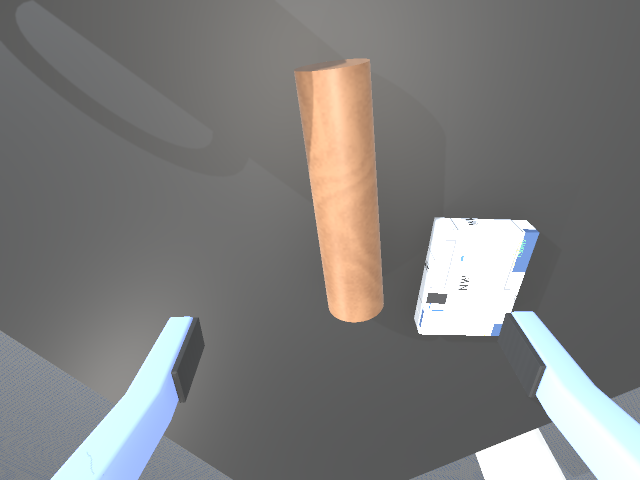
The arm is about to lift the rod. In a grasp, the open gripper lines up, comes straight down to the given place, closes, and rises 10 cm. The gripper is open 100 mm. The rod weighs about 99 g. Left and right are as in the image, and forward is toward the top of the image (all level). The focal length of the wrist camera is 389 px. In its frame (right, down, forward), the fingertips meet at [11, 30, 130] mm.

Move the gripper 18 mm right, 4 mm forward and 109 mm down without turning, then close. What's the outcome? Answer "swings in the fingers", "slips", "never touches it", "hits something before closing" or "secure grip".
secure grip

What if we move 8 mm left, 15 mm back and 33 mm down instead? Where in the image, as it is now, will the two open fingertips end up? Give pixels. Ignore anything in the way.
[208, 304] and [442, 300]

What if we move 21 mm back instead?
[210, 374] and [486, 369]

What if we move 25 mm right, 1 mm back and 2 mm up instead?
[276, 337] and [576, 332]

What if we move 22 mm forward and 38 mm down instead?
[218, 222] and [473, 218]

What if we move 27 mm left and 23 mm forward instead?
[102, 274] and [430, 269]

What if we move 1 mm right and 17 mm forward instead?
[197, 290] and [517, 285]

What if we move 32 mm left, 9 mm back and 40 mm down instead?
[155, 283] and [385, 280]

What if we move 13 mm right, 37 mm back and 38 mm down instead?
[263, 332] and [477, 329]
